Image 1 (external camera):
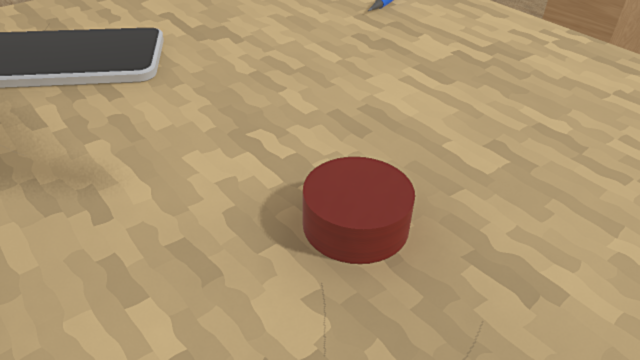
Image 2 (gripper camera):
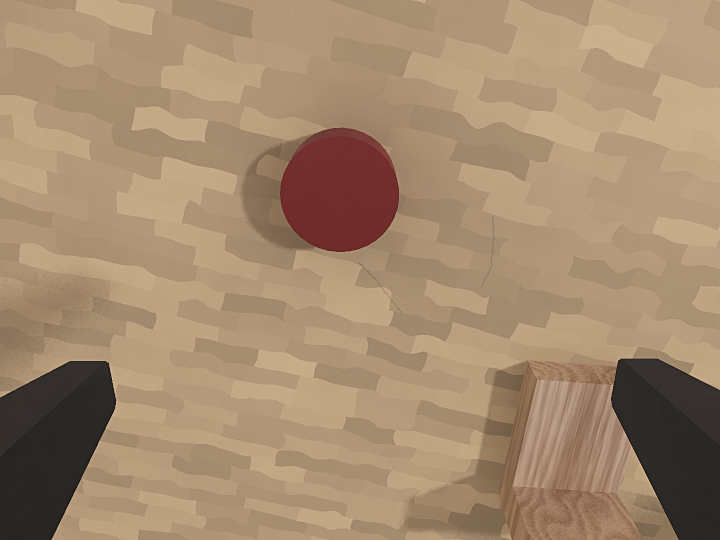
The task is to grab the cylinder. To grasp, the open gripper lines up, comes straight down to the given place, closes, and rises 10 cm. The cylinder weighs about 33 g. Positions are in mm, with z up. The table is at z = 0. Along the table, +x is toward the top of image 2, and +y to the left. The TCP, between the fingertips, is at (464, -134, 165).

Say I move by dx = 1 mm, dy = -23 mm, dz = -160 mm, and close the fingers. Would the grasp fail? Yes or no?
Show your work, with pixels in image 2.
Open fingertips: (314, 167) and (519, 166)
Their height above the table: 6 mm
Way in: a finger hits the cylinder at (312, 185).
Answer: Yes
